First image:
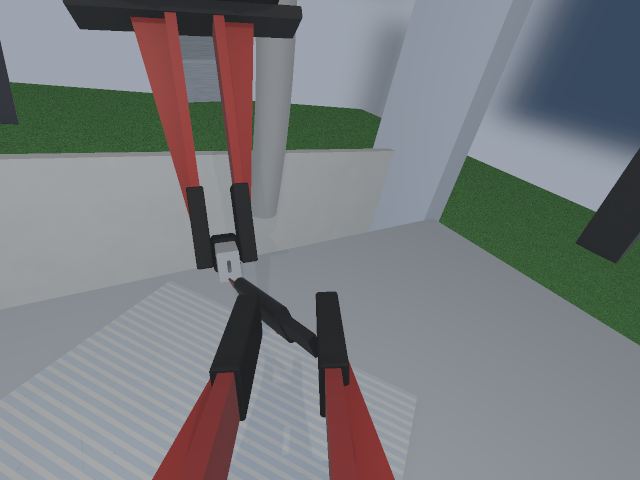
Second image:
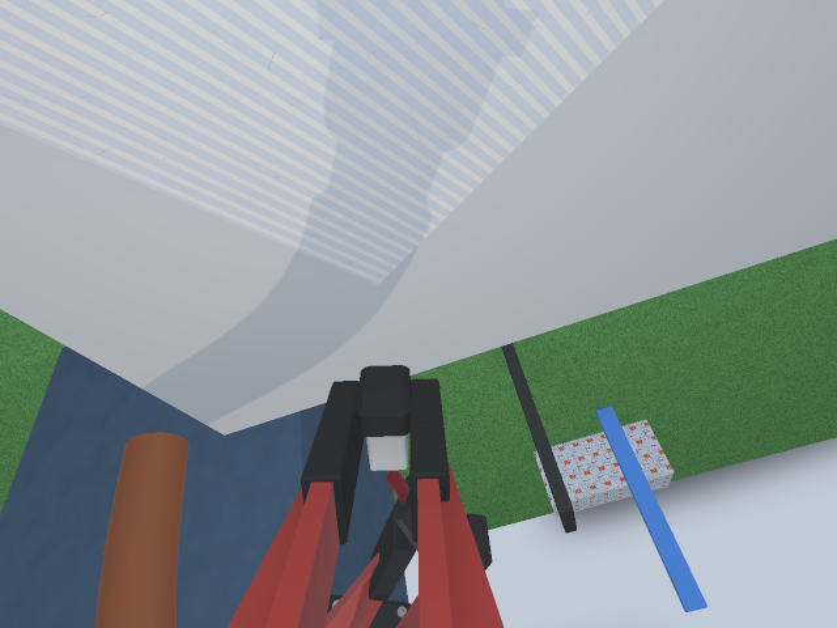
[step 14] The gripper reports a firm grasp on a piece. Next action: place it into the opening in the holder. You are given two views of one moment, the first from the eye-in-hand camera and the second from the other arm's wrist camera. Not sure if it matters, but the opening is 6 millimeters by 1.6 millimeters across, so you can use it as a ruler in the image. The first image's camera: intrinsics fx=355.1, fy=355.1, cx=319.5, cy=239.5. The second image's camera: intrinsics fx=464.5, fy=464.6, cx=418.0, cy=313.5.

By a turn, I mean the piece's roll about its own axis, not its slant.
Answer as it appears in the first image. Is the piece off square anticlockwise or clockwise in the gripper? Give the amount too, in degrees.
anticlockwise, 22°
